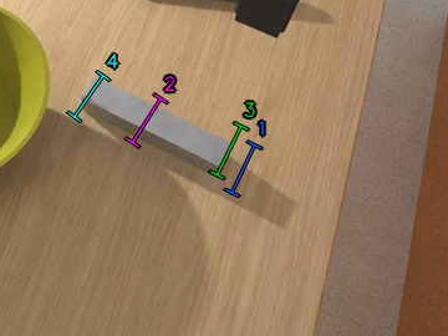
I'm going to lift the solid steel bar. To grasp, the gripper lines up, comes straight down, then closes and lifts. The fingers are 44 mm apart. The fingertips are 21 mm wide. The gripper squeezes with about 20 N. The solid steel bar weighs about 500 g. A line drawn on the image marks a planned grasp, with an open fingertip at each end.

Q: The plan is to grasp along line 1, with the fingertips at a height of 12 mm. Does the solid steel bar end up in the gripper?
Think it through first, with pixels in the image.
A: Open fingertips: (231, 192) and (254, 145)
Way in: clear.
Between the pads: nothing. They close 5 mm to the side of it.
Answer: No
